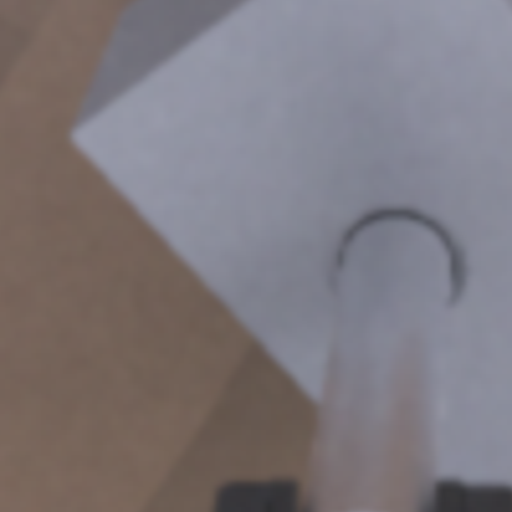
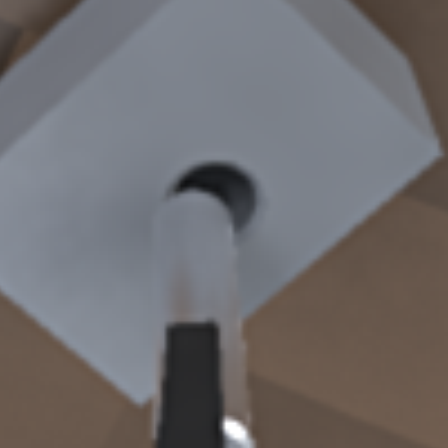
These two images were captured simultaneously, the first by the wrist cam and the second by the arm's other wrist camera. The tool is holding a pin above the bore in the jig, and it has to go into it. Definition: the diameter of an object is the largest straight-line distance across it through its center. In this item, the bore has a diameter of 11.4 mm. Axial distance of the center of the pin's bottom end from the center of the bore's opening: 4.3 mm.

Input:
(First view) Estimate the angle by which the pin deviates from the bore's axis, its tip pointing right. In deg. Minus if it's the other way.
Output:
1
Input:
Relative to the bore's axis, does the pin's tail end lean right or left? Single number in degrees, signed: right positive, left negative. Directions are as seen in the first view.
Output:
-1
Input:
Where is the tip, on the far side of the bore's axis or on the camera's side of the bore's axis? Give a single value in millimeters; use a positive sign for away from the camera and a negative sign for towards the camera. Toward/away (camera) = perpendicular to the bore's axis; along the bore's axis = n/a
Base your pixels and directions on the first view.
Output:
-3.1
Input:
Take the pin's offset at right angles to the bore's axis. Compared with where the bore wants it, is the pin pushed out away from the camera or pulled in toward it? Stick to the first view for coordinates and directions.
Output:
Pulled in
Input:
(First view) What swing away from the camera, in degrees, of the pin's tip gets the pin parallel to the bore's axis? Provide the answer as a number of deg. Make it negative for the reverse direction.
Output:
0
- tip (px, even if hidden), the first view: (397, 261)
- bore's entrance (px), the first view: (396, 268)
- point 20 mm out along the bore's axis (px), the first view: (386, 378)
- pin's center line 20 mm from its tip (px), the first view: (384, 374)
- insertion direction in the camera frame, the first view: [0.07, -0.36, 0.93]
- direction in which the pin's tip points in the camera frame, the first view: [0.08, -0.36, 0.93]
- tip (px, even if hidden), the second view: (192, 222)
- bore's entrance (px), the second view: (215, 205)
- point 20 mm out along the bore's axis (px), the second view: (221, 285)
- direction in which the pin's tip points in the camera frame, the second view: [-0.02, -0.39, 0.92]
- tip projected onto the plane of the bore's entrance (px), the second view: (192, 206)
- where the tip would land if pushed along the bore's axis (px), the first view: (399, 239)
